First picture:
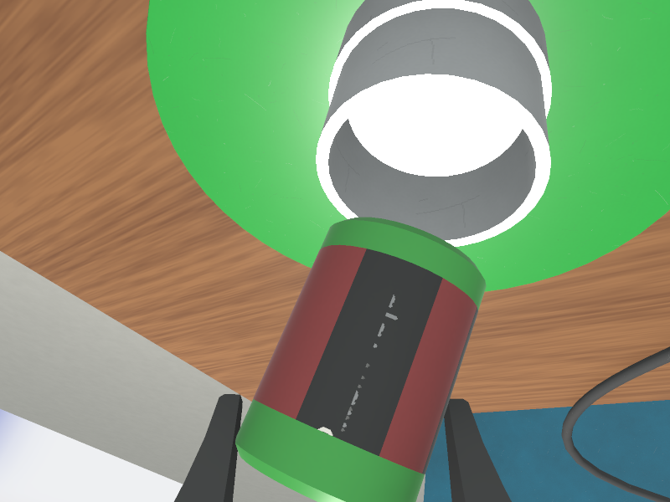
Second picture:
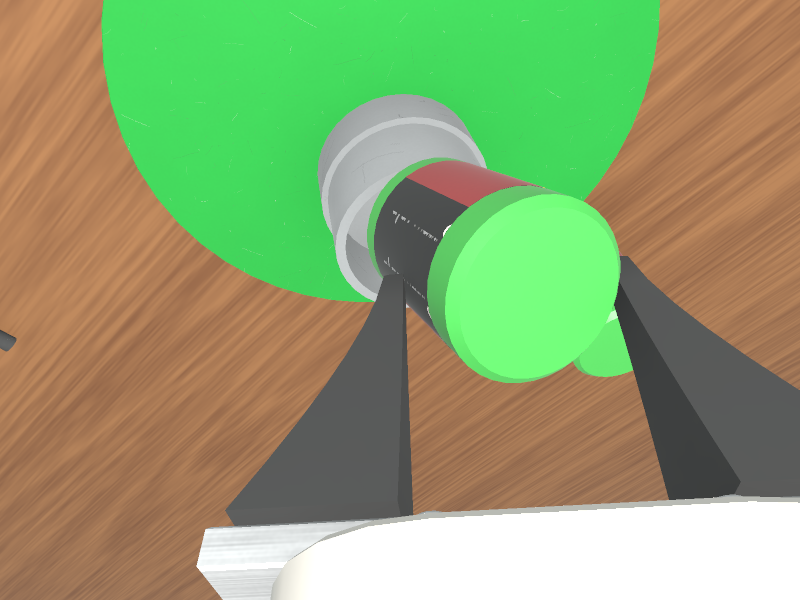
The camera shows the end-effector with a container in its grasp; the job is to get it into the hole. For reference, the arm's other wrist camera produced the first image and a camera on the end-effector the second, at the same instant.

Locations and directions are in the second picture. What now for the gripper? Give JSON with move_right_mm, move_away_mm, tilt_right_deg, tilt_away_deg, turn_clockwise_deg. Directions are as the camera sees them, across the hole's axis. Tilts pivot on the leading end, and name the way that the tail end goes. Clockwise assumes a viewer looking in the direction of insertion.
{"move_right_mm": -4.3, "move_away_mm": 13.1, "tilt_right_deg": -15, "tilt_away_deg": 16, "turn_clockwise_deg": 0}
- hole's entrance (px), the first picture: [427, 176]
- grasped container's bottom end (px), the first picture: [406, 255]
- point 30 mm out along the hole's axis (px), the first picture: [416, 283]
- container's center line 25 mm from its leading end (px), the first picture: [368, 355]
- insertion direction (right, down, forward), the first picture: [0.18, -0.78, 0.60]
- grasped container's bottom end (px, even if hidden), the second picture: [433, 229]
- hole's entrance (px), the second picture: [422, 243]
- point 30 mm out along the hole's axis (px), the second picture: [445, 310]
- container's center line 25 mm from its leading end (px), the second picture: [475, 255]
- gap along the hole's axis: 12.8 mm
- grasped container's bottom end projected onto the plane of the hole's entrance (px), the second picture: [423, 203]
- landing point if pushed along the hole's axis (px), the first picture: [411, 215]
